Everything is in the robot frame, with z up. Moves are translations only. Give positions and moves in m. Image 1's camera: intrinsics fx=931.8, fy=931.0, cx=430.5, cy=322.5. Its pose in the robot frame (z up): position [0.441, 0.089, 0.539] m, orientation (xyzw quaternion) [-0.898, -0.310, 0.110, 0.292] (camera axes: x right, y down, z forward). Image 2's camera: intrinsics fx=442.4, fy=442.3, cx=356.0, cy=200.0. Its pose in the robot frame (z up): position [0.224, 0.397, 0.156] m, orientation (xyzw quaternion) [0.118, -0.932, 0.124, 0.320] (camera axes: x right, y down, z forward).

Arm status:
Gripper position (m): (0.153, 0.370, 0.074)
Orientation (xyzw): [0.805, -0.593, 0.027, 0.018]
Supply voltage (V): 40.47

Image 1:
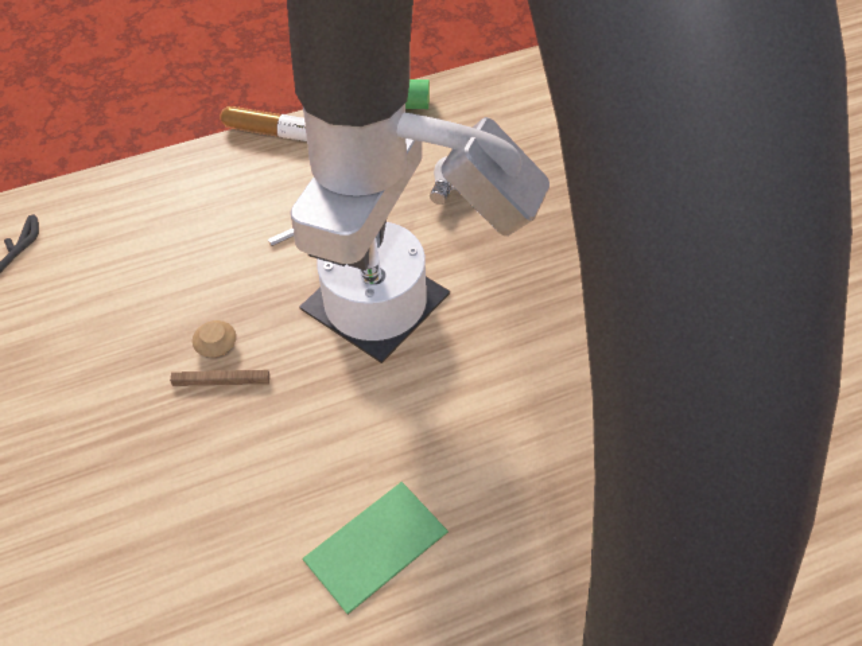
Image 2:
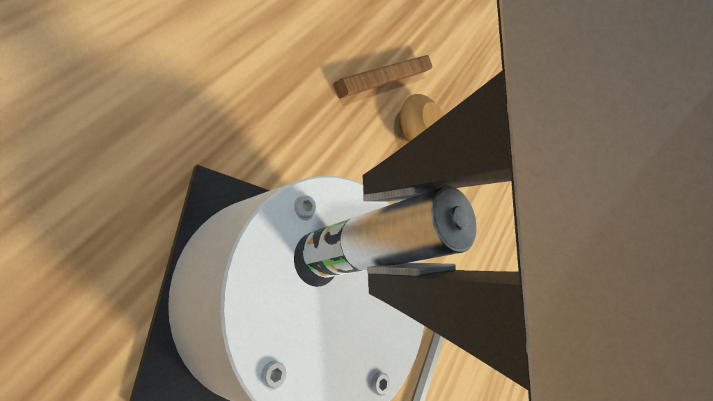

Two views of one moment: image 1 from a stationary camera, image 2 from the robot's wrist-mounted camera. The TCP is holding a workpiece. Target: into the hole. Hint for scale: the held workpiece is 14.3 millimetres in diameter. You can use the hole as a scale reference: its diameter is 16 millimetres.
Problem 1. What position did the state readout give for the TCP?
(0.153, 0.370, 0.074)
